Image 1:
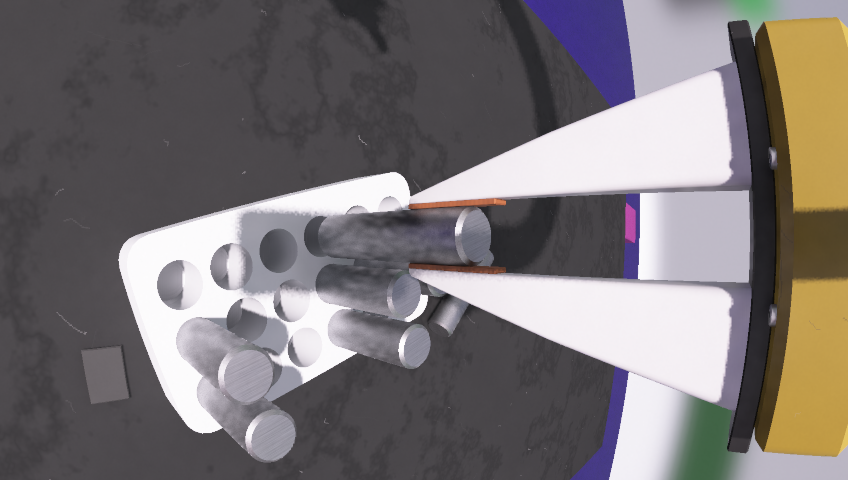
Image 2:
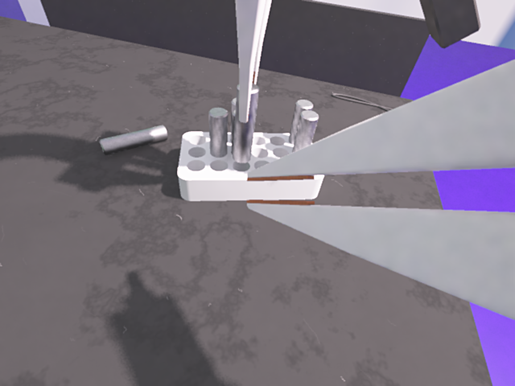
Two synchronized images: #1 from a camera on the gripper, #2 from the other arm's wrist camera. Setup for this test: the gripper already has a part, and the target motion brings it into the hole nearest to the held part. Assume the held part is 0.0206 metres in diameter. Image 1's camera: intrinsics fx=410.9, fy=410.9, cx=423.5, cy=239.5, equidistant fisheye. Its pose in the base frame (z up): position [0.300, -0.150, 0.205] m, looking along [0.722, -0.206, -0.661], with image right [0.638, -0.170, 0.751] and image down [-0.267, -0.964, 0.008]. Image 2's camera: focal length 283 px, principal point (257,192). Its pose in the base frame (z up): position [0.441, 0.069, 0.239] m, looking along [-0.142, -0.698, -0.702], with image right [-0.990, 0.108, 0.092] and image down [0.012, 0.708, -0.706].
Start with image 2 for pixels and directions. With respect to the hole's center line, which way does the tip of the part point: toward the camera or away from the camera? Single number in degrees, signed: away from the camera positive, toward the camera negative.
0
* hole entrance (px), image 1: (321,236)
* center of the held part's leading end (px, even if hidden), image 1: (334,236)
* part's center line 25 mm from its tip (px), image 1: (367,236)
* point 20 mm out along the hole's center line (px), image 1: (345,236)
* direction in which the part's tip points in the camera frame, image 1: [-0.74, -0.01, 0.68]
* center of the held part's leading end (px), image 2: (241,158)
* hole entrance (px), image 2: (241,165)
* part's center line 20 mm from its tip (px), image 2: (243,143)
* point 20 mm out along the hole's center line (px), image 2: (242,151)
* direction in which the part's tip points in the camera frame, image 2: [-0.11, 0.70, 0.70]
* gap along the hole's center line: 11 mm
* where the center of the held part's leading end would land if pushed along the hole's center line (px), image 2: (241,165)
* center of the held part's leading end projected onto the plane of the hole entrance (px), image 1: (321,236)
